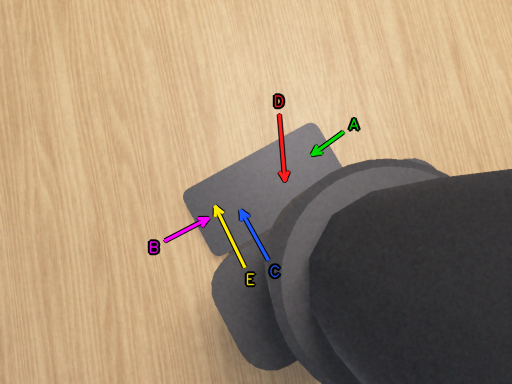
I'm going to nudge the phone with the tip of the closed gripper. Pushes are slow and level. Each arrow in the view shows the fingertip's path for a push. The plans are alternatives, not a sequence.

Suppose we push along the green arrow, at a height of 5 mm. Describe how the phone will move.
It slides along with almost no turn.

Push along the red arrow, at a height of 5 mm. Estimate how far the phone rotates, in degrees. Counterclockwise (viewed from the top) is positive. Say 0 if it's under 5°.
-18

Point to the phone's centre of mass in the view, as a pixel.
(265, 188)

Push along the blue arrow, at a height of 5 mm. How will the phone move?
It slides, and turns clockwise by about 20° (seen from above).

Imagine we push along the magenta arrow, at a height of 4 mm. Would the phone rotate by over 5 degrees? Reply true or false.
false
